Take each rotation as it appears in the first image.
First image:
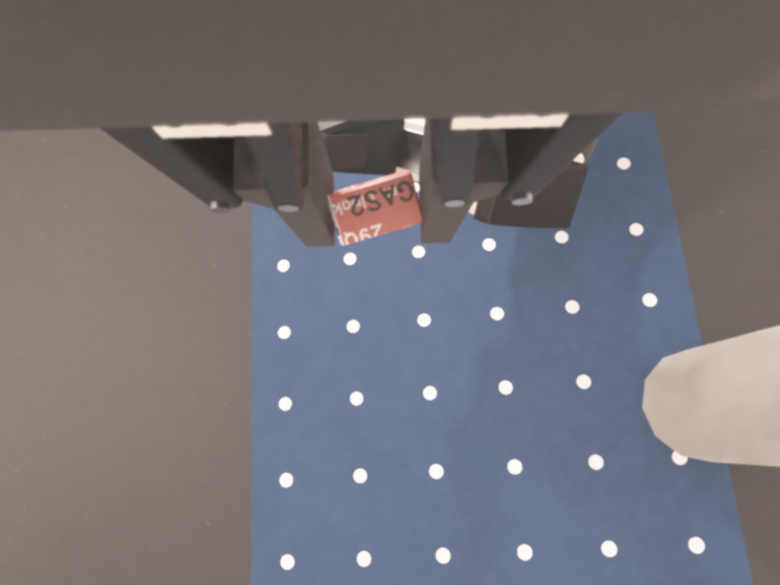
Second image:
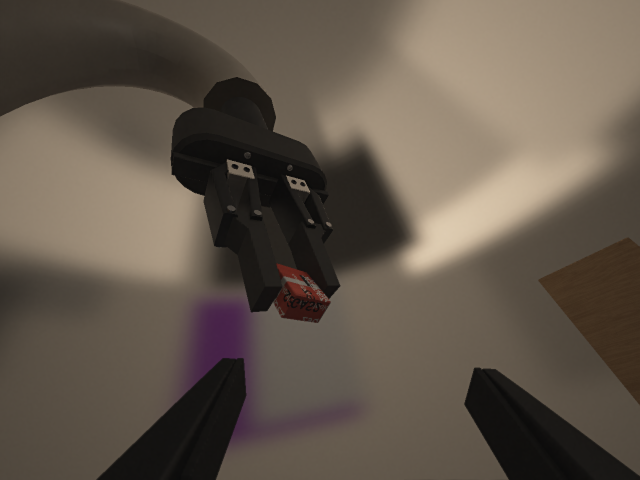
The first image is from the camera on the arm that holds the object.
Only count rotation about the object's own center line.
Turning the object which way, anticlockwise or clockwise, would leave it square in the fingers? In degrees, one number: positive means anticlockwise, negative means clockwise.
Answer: -15
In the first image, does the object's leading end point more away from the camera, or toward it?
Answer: Away
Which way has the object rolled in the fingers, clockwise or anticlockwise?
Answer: Anticlockwise
